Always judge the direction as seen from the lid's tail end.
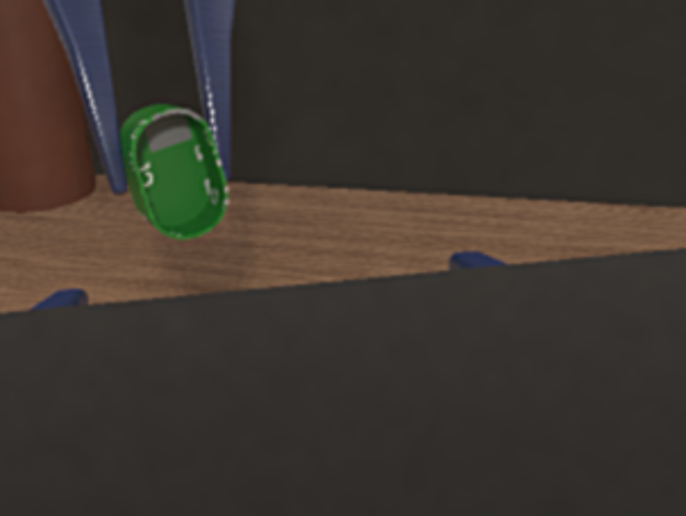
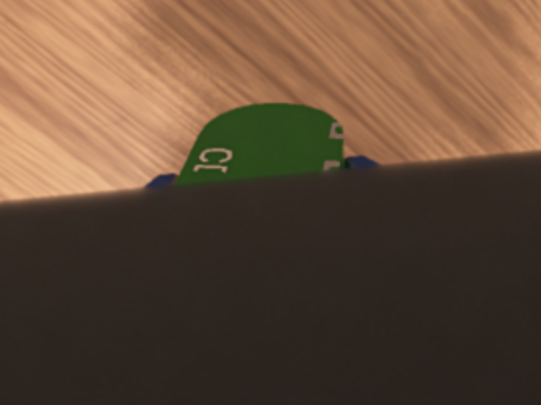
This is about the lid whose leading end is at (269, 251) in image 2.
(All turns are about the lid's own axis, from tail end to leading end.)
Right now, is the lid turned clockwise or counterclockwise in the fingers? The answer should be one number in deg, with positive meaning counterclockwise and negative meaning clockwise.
-13.5
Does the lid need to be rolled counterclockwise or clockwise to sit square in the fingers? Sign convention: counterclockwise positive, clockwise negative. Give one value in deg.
13.5
